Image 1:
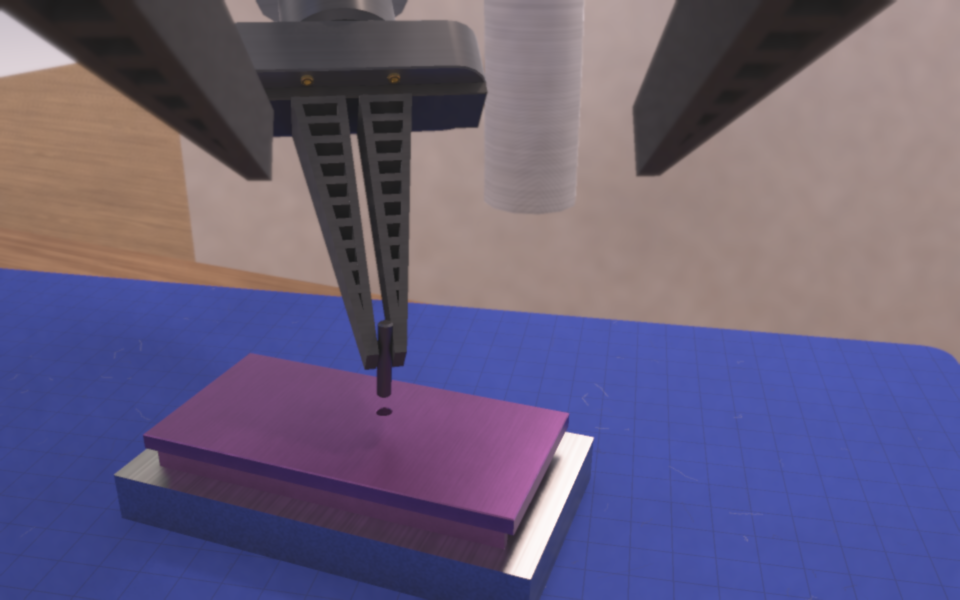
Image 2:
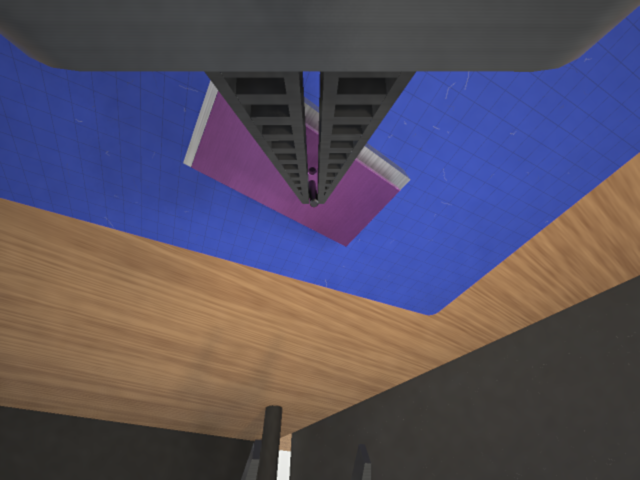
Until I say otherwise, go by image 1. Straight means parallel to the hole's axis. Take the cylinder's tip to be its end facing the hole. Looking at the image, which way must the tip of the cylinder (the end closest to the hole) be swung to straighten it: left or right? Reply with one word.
right
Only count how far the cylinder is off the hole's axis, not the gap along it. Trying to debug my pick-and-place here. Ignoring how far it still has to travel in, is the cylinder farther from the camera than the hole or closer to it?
Closer
